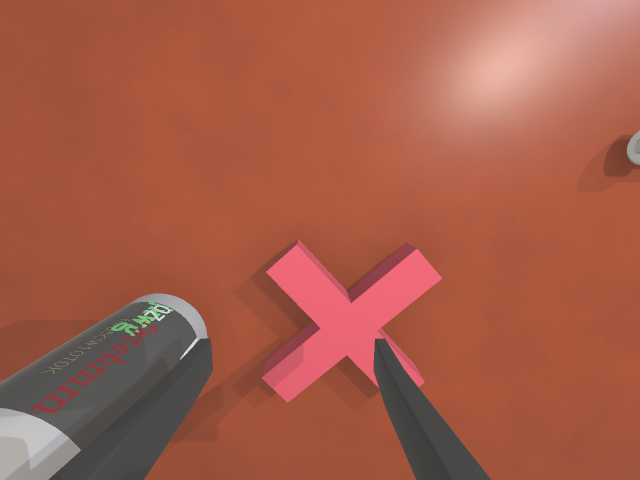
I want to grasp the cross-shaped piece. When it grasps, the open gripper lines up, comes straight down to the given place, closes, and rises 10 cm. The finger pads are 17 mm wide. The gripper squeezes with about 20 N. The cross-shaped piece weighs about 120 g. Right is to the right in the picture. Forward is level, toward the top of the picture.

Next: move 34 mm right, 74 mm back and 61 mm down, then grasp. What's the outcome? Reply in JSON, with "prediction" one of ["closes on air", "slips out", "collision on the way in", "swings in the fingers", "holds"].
{"prediction": "collision on the way in"}

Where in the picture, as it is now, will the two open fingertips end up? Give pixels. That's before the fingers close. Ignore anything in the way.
(297, 396) and (399, 395)
